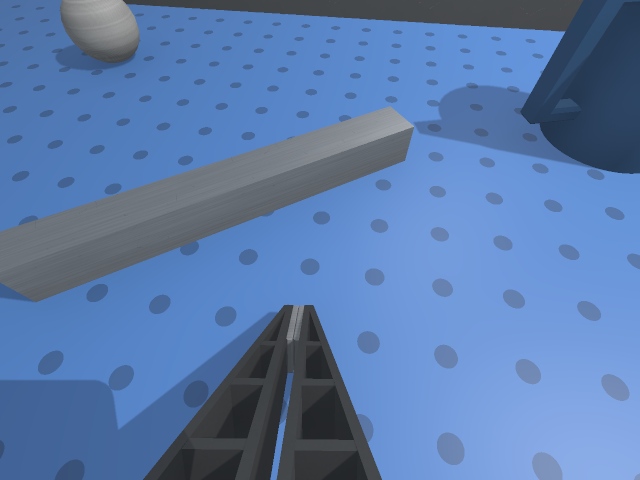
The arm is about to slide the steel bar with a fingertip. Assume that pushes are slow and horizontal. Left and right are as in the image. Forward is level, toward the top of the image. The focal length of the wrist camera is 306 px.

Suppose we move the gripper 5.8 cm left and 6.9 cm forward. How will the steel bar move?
It slides, and turns clockwise by about 15° (seen from above).
